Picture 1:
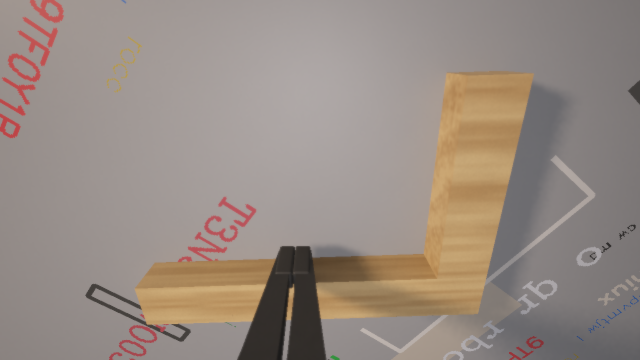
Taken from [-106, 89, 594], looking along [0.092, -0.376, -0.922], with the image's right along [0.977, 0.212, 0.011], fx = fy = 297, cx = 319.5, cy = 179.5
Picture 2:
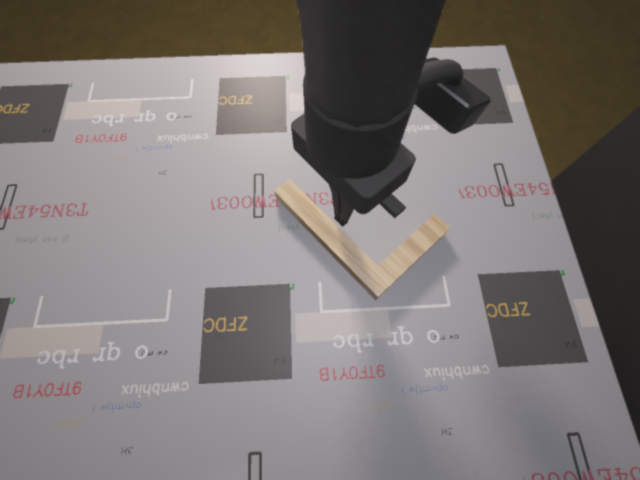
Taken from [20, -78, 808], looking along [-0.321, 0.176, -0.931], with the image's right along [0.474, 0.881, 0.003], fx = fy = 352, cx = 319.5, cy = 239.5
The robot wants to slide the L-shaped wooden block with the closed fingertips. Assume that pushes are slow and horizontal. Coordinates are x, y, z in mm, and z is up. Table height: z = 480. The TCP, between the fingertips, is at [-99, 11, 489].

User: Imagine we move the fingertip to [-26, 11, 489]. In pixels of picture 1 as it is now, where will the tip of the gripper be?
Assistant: [455, 279]

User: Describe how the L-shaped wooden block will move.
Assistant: It slides along with almost no turn.

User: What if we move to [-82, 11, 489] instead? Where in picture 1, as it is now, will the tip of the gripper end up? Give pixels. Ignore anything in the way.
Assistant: [333, 259]
